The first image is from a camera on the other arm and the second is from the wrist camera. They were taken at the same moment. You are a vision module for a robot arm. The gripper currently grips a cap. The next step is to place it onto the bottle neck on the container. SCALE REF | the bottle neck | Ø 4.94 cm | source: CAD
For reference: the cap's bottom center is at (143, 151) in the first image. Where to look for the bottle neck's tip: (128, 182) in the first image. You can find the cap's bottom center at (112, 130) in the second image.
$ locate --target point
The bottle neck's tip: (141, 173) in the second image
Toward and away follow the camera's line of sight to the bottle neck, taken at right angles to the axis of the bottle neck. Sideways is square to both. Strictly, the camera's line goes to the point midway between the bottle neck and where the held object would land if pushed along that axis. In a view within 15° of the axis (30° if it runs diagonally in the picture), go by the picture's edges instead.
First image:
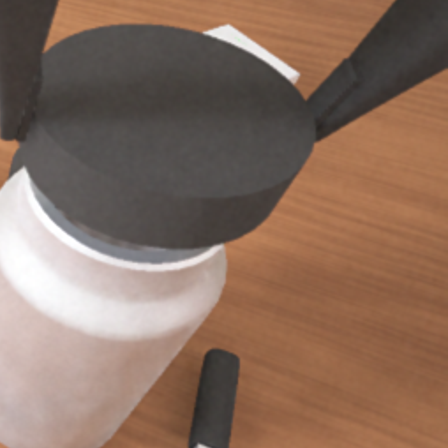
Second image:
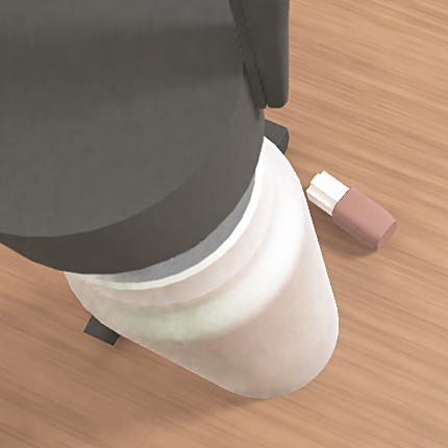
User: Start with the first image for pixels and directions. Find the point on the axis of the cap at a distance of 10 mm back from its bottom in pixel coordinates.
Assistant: (157, 117)
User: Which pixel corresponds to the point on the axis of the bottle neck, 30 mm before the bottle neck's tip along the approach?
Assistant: (172, 82)
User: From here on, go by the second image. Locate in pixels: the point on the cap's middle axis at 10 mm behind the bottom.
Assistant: (80, 90)
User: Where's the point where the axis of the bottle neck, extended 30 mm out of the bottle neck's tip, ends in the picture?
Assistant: (42, 51)
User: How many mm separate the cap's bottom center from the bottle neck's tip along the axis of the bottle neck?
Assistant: 11.5 mm
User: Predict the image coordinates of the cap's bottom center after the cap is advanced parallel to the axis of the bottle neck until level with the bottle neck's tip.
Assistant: (142, 168)
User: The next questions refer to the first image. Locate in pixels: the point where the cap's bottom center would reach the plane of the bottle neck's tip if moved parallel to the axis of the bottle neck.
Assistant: (128, 186)
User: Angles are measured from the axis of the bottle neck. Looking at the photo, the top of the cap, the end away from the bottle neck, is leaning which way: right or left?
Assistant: left
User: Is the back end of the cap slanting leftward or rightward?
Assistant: It slants leftward.
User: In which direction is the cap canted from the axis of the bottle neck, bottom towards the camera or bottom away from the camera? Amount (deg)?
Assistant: 1 degree towards
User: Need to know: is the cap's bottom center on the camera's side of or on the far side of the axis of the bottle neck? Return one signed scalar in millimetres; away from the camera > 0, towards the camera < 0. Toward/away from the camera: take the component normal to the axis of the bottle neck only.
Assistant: -1.1
